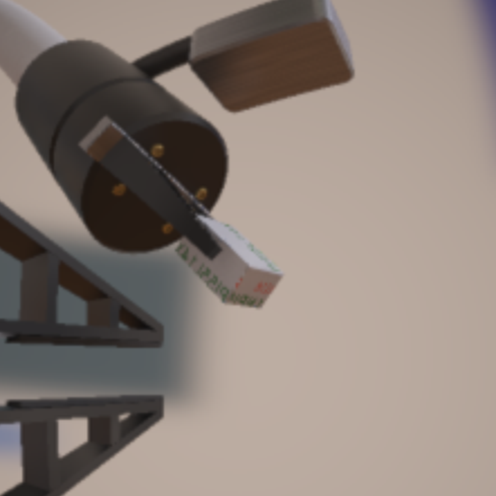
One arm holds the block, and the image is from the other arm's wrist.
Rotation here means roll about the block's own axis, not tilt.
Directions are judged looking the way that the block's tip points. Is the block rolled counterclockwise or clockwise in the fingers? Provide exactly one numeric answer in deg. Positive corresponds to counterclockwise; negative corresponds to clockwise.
-19

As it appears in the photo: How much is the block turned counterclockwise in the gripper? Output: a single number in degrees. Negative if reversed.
19

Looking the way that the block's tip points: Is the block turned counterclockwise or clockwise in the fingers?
Clockwise
